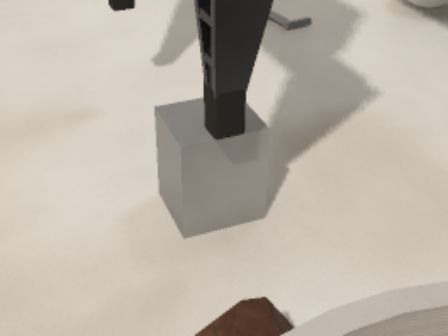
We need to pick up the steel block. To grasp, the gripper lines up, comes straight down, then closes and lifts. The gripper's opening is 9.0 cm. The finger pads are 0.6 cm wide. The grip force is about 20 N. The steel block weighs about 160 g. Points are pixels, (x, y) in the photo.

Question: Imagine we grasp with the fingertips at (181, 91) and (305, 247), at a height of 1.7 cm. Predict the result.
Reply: It's held firmly, and lifts cleanly.
